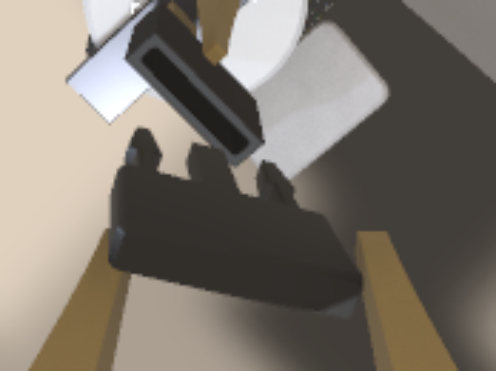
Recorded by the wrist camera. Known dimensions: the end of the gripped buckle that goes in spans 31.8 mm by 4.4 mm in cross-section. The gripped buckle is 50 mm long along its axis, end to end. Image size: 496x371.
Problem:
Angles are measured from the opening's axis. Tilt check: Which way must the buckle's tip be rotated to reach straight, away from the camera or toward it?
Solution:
The tip must be rotated 6° toward the camera.

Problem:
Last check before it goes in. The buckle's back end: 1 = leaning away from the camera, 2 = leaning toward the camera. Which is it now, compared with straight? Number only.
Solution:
2

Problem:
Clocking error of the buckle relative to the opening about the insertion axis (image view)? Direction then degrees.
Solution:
CCW 30 deg

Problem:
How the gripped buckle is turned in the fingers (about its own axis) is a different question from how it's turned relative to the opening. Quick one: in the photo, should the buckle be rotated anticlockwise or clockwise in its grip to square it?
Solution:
It should be rotated anticlockwise in its grip.

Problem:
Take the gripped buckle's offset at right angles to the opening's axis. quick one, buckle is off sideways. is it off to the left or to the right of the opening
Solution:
to the right

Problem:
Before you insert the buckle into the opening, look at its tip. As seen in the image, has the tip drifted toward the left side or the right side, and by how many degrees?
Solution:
The left side, 5 degrees

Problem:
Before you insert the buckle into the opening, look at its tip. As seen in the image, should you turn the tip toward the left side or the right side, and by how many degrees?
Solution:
The right side, 5 degrees
